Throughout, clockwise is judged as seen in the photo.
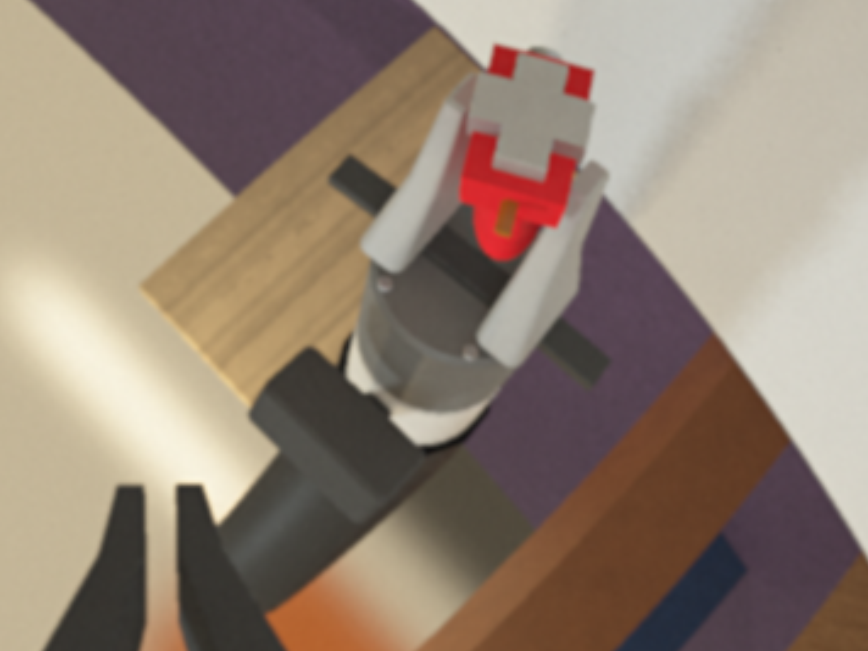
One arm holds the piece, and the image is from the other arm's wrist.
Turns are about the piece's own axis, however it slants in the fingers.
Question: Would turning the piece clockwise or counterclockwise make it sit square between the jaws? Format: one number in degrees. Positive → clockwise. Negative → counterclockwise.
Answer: 23
